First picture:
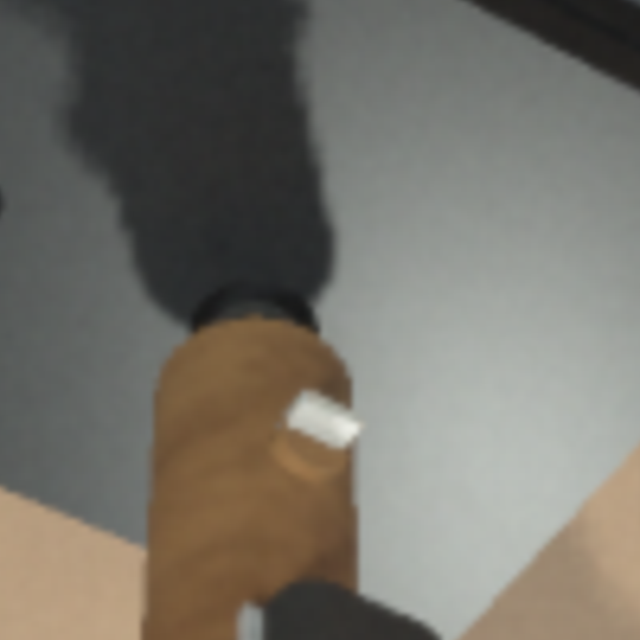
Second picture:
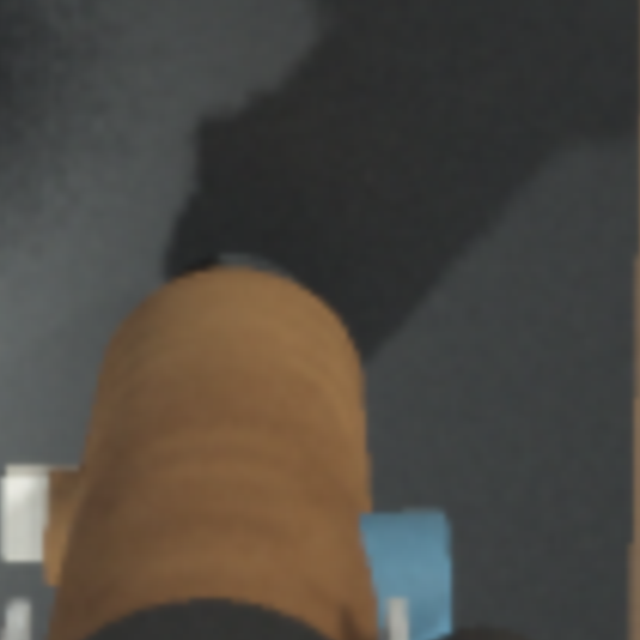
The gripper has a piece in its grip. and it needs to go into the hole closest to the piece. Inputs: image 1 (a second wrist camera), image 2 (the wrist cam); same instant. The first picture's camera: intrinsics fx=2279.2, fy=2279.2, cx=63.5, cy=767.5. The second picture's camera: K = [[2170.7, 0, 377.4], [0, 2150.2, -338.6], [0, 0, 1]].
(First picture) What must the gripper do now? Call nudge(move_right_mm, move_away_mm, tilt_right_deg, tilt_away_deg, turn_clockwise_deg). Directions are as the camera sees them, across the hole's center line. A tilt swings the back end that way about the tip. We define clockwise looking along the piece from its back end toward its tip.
nudge(0.0, 0.0, 0, 0, 0)

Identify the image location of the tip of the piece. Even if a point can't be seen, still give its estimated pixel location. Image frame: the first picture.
(254, 335)

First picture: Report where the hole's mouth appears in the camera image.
(254, 334)

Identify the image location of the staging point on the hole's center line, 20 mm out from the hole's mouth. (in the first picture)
(251, 521)

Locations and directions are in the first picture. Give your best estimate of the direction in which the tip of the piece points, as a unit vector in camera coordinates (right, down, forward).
[0.06, -0.74, 0.67]

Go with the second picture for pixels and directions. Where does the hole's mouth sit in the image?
(234, 334)

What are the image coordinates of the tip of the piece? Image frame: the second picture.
(234, 335)

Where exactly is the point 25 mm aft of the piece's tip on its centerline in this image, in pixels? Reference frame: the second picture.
(218, 579)

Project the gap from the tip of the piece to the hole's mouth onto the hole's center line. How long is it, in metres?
0.0002 m

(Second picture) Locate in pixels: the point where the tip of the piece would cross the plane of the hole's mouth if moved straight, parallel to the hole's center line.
(234, 334)

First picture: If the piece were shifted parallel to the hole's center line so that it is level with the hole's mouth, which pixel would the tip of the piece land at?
(254, 334)
